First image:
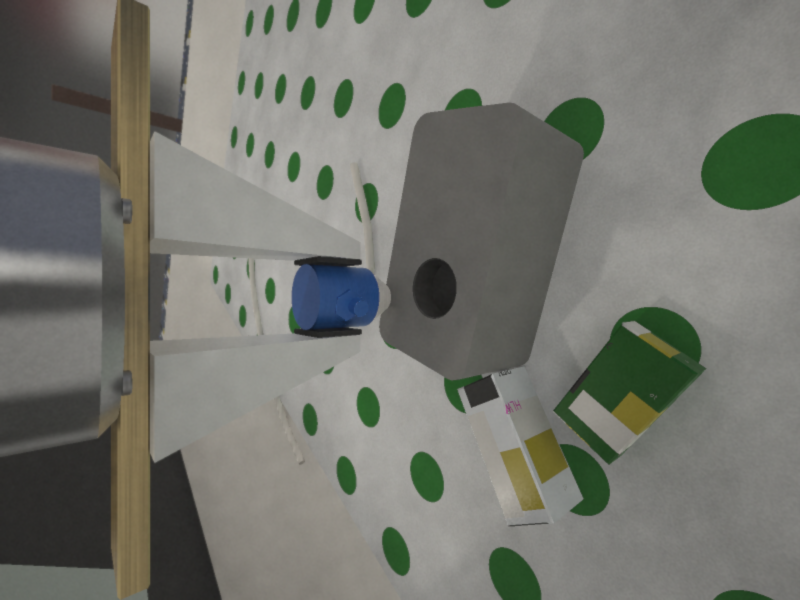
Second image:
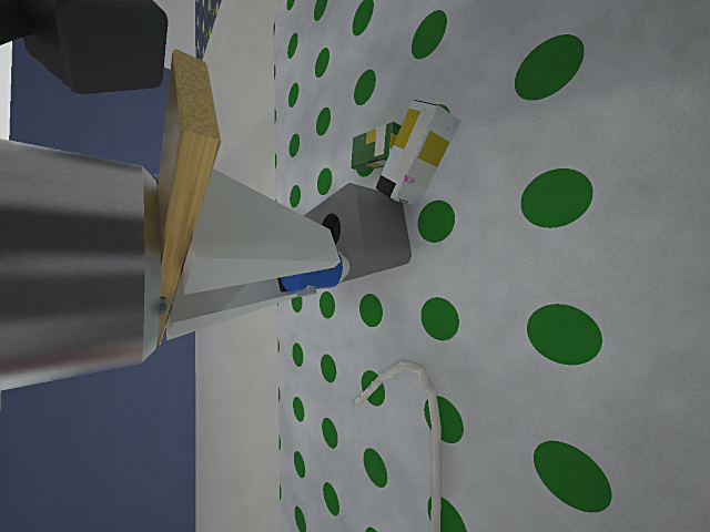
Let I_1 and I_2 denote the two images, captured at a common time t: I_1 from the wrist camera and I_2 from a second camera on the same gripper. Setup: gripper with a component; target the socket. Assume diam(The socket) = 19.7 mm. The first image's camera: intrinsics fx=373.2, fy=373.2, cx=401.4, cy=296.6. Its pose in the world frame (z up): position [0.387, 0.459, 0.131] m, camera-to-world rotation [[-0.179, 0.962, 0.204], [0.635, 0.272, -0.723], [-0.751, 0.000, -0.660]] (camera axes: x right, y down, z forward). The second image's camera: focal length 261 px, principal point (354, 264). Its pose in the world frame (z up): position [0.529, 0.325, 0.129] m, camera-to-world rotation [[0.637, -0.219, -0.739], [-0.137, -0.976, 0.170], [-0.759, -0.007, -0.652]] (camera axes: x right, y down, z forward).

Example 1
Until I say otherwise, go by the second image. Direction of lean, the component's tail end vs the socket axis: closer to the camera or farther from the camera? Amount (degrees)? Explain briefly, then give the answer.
If it were straight, the component would be seen about 52° from end-on
It's seen about 51° from end-on
Its tail end leans 52 - 51 = 1° closer to the camera, so its leading end points farther from the camera
Final answer: Closer, 1°
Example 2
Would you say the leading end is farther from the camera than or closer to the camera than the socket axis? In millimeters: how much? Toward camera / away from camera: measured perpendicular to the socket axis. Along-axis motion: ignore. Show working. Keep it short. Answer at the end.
The second image: leading end at (343, 266), socket at (330, 230)
The first image: leading end at (382, 297), socket at (433, 288)
Let g be the gap along the axis, d the offset away from the second image's camera, and s the offset downward in the second image
s ≈ 20.1 mm
In the second image it looks -9.3 mm out along the axis: 0.82 g + 0.57 d - 0.04 s = -9.3
In the first image it looks 19.5 mm out along the axis: 0.69 g - 0.37 d + 0.62 s = 19.5
Solving: g = 1.2 mm, d = -16.7 mm
Final answer: Closer, 16.7 mm
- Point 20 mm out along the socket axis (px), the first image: (387, 287)
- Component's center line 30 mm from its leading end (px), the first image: (311, 297)
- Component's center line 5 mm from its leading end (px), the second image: (336, 266)
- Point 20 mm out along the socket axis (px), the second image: (300, 227)
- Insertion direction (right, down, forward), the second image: [0.76, 0.01, 0.65]
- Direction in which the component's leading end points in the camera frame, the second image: [0.75, -0.02, 0.66]
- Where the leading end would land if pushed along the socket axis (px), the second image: (345, 266)
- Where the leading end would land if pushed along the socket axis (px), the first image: (385, 297)
